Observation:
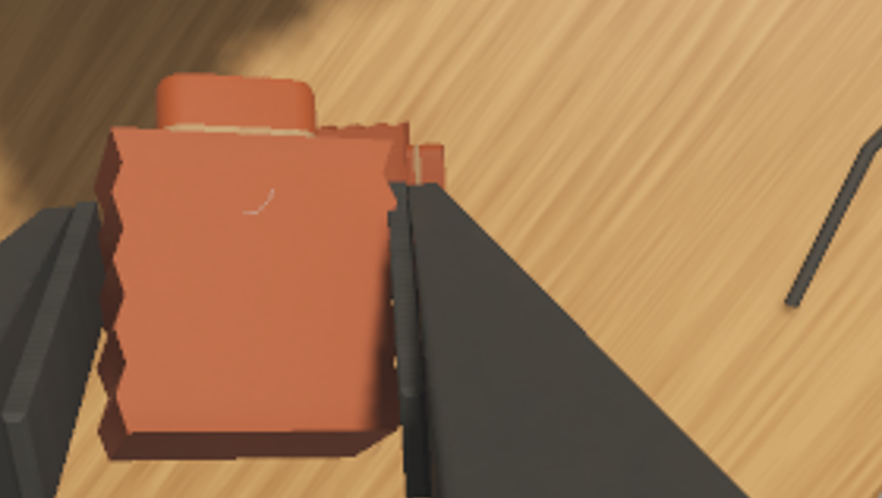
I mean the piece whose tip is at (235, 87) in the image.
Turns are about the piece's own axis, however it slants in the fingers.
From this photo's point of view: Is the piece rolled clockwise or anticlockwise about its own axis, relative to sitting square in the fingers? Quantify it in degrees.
17 degrees clockwise

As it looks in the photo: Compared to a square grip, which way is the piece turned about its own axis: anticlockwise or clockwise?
clockwise

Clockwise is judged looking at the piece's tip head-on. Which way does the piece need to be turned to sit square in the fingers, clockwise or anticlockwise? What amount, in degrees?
17 degrees clockwise

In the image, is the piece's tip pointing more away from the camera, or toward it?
away
